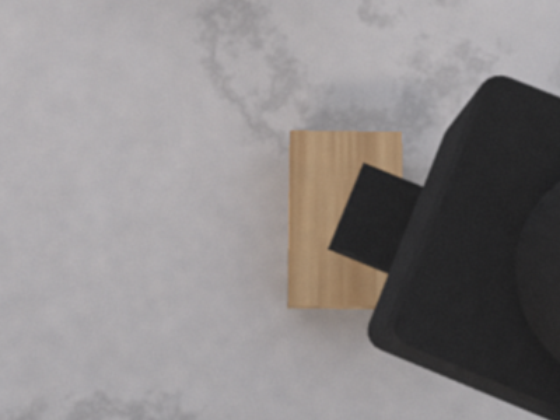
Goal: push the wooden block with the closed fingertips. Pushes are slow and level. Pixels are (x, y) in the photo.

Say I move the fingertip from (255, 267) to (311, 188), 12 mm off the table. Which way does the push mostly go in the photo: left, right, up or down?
up

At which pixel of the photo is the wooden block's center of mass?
(343, 222)

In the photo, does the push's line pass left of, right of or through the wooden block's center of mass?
Left of it

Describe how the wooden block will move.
It slides, and turns clockwise by about 20° (seen from above).
